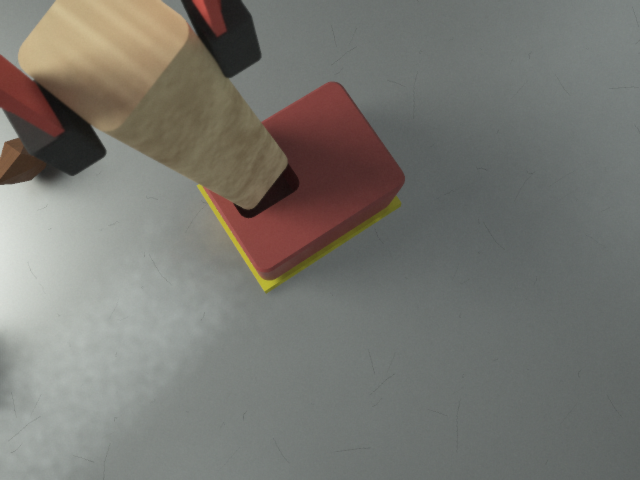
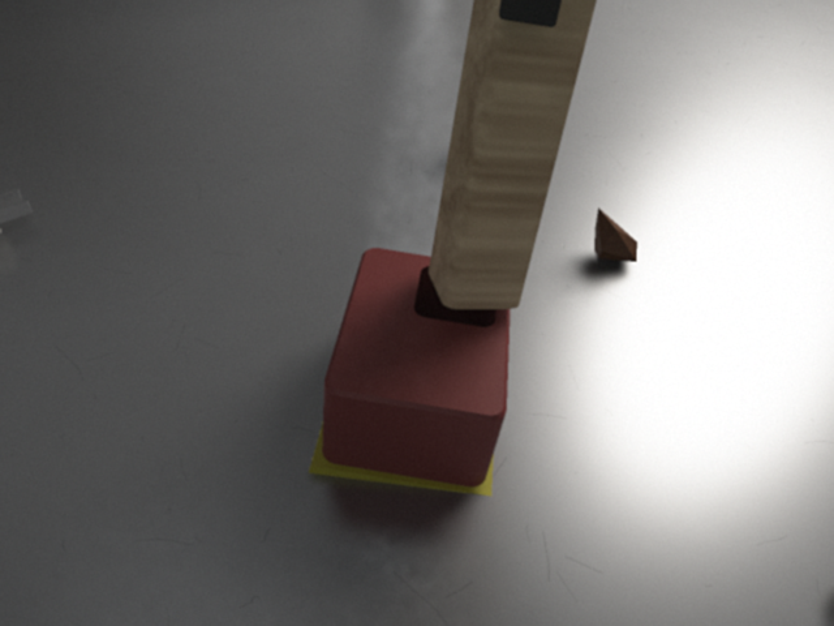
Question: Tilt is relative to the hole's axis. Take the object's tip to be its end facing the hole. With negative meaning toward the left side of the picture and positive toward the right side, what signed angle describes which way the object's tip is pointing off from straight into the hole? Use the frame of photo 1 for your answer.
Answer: +10°
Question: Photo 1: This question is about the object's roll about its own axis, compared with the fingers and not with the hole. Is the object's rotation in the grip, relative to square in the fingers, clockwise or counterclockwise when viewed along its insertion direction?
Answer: Counterclockwise
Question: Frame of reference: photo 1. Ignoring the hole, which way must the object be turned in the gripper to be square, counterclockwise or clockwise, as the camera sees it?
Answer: It must be turned clockwise in the gripper.
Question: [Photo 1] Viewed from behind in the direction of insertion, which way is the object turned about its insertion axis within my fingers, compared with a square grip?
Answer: Anticlockwise
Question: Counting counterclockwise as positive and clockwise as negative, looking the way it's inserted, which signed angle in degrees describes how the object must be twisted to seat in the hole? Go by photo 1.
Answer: -18°
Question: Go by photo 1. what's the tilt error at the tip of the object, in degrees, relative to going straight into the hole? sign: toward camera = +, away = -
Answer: -3°
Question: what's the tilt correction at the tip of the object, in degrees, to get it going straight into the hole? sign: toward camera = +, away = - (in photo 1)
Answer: +3°
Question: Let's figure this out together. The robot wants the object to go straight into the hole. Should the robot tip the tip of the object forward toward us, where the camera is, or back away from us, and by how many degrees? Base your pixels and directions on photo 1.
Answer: Forward toward us, 3 degrees.
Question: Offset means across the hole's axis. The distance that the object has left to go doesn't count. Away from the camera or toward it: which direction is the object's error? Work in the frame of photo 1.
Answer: Away from the camera.
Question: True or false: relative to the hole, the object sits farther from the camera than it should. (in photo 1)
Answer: True
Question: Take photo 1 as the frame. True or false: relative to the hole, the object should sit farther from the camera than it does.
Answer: False
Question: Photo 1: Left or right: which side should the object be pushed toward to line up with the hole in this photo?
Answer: right
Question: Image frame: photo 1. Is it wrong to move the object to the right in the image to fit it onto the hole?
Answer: No
